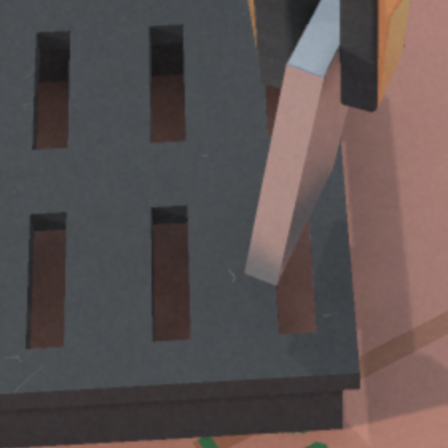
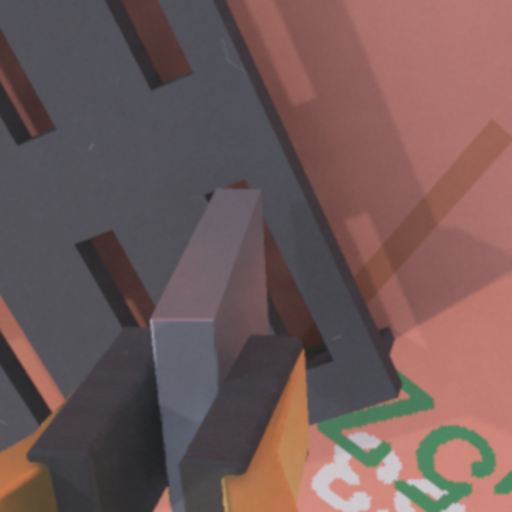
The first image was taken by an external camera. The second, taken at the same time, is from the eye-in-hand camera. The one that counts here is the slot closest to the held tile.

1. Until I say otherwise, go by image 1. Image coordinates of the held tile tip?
(289, 220)

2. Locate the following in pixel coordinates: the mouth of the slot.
(293, 264)

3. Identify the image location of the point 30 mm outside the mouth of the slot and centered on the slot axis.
(288, 170)

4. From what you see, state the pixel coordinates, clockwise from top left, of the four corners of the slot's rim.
(271, 200), (308, 198), (317, 332), (278, 334)

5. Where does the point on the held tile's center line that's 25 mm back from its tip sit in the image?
(308, 138)

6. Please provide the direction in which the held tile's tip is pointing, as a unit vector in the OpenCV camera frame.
[-0.15, 0.52, 0.84]

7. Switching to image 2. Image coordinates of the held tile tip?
(245, 293)

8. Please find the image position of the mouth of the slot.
(271, 280)

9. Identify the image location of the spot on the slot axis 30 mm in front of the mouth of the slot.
(223, 355)

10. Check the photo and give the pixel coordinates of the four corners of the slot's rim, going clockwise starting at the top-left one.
(203, 194), (245, 179), (334, 361), (295, 373)

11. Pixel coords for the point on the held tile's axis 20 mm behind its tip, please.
(232, 336)

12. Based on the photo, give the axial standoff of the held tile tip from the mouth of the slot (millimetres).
11.4

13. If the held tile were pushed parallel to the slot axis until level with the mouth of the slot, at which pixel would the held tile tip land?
(262, 267)

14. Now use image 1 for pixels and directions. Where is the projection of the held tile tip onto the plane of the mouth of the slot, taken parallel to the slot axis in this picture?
(291, 254)

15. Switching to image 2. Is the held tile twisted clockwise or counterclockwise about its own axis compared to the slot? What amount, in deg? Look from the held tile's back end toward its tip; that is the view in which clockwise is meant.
23° clockwise

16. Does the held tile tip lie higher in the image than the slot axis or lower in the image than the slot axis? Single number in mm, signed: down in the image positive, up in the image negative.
-2.4

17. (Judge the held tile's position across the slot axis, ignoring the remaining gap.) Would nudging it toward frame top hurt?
Yes

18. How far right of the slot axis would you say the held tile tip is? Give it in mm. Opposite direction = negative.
-1.3

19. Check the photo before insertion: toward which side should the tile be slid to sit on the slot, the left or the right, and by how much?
The right, 1.3 mm

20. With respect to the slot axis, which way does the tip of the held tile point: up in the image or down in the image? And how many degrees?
4° down

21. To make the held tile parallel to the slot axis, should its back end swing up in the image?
no
